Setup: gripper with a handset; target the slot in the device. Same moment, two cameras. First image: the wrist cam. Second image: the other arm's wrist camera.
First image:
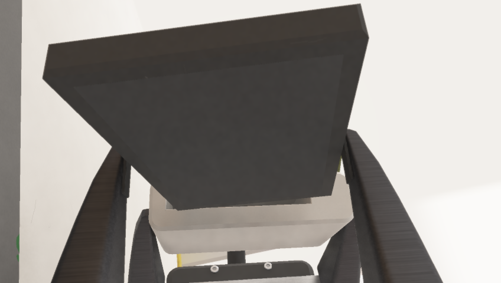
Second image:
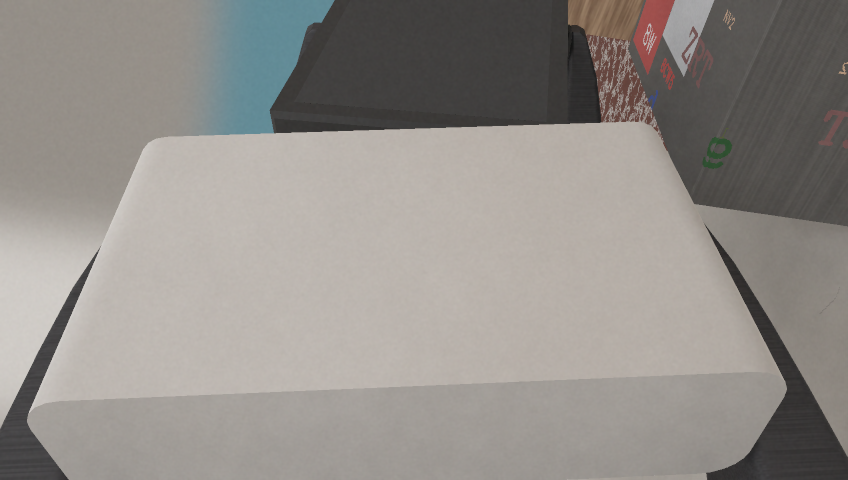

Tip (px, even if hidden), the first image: [252, 194]
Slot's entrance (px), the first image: [239, 194]
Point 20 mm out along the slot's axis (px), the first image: [242, 178]
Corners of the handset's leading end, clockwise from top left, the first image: [181, 194], [325, 179], [327, 193], [181, 208]
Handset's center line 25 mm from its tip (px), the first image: [245, 172]
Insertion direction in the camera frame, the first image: [-0.09, 0.44, 0.89]
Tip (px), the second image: [413, 142]
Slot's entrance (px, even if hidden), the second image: [438, 168]
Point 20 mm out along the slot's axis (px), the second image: [432, 109]
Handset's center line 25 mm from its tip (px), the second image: [431, 80]
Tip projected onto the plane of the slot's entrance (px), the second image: [416, 192]
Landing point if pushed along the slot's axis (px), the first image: [249, 206]

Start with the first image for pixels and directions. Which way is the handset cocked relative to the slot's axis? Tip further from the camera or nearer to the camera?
Further

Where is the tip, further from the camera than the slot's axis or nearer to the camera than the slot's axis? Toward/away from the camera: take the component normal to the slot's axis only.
Nearer

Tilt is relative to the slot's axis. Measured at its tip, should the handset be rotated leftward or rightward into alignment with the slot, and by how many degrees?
Leftward, 11°

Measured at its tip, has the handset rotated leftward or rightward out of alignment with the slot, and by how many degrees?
Rightward, 11°

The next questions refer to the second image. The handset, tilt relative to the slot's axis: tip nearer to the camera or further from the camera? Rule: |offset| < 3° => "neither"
neither

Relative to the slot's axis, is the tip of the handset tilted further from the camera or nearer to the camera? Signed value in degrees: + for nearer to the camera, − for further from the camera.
1
